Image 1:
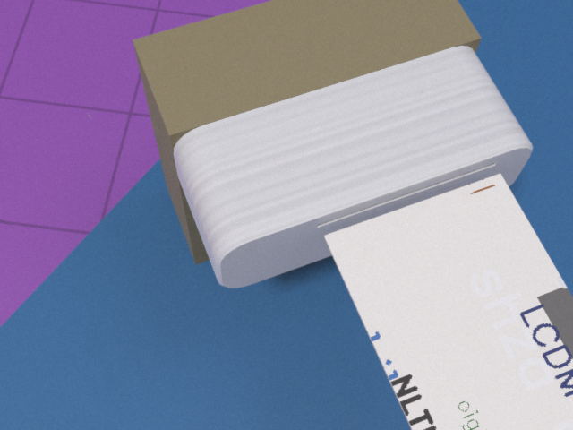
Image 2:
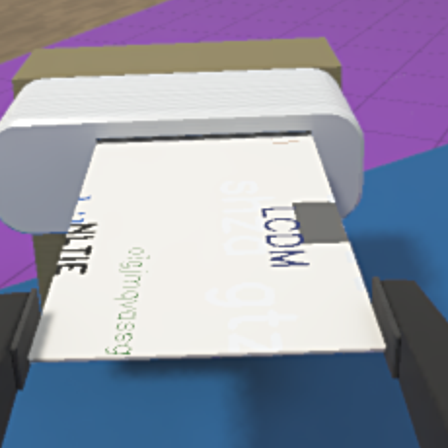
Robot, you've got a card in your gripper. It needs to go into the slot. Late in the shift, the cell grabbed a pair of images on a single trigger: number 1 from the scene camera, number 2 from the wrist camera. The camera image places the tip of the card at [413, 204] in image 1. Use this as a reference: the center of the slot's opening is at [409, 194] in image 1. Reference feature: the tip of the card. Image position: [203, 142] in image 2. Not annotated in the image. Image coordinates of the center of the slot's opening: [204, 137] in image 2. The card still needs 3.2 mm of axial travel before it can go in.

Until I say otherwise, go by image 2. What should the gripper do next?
It's lined up and straight, so guide it straight in.
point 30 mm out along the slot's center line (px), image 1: [458, 289]
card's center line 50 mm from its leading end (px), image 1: [500, 371]
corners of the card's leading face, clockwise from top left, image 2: [101, 144], [306, 137], [306, 140], [102, 148]
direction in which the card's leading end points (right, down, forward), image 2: [0.01, -0.37, 0.93]
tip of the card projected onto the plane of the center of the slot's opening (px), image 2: [203, 138]
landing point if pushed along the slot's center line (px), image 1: [408, 194]
